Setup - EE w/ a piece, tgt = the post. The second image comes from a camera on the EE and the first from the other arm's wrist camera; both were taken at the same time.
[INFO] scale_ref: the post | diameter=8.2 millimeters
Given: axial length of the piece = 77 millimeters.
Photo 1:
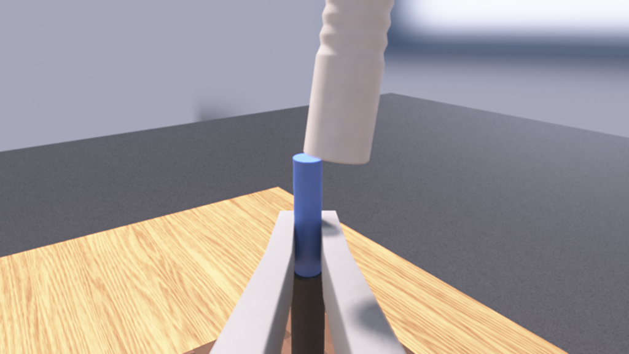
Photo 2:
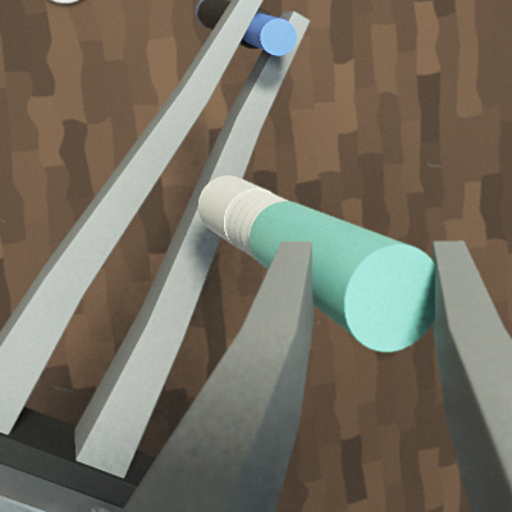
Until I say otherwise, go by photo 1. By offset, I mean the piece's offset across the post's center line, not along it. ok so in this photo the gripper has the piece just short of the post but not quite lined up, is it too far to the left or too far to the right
too far to the right
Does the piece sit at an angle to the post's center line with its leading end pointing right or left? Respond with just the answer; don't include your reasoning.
left
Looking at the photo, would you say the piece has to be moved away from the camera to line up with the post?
Yes
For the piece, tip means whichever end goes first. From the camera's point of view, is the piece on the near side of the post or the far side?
The near side.
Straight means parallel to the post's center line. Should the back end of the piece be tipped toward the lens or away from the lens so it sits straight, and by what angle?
Toward the lens, 8°
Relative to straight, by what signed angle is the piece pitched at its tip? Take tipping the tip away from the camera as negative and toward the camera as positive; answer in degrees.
+8°
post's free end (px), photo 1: (307, 157)
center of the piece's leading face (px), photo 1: (336, 156)
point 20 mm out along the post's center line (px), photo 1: (307, 84)
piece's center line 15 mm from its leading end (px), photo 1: (347, 77)
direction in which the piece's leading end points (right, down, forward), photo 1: [-0.13, 0.97, 0.22]
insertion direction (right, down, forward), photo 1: [0.00, 0.94, 0.35]
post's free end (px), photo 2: (278, 37)
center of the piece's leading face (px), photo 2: (226, 204)
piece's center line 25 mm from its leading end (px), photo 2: (266, 226)
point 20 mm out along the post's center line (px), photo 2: (296, 43)
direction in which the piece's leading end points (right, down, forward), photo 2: [-0.44, -0.11, 0.89]
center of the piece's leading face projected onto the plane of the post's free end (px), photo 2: (219, 191)
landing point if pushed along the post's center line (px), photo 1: (334, 213)
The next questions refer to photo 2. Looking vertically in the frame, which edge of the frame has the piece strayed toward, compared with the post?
The bottom edge
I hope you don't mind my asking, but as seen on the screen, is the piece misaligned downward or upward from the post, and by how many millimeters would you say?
Downward, 34.4 mm
